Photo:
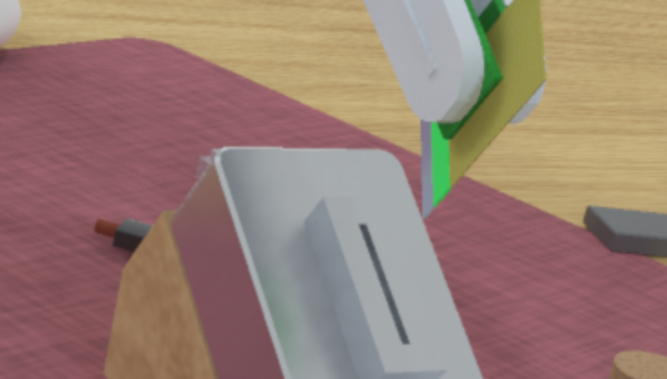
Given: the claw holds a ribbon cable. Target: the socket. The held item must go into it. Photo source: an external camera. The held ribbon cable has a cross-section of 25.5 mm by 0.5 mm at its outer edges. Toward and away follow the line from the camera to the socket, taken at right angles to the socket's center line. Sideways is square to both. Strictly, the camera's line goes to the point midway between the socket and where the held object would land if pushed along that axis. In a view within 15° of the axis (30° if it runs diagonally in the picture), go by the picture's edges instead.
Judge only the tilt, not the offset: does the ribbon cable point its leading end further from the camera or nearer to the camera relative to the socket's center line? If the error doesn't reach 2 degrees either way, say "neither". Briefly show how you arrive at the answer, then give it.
If it were straight, the ribbon cable would be seen about 48° from end-on
It's seen about 48° from end-on
Its rear end leans 48 - 48 = 0°
=> neither

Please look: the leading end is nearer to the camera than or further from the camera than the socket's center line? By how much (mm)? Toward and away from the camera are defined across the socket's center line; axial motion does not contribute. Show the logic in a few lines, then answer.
Leading end at (422, 164), socket at (384, 281)
Gap along the axis ≈ 21.1 mm
Pushed straight in, it lands at (370, 227)
Its miss has a component of 32.2 px further from the camera
Scale that way ≈ 3.69 px/mm
Offset = 32.2 / 3.69 = 8.7 mm
=> 8.7 mm further

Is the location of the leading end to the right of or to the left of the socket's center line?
left

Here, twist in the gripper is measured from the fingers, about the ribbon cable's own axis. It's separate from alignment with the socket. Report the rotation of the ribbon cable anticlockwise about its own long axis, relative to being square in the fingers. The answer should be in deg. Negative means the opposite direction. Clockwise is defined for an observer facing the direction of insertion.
-20

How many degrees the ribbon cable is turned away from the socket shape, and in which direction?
20° clockwise

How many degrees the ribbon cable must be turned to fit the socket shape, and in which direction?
20° counterclockwise

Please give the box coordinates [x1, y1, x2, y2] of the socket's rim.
[359, 223, 410, 343]

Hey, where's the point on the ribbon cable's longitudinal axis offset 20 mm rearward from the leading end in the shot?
(476, 100)

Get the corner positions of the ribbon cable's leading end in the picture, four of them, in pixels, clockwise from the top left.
(420, 114), (422, 115), (425, 216), (422, 216)

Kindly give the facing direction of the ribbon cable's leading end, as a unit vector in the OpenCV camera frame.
[-0.39, 0.55, 0.74]

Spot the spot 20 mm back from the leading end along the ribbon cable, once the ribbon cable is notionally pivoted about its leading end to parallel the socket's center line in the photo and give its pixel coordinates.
(476, 100)
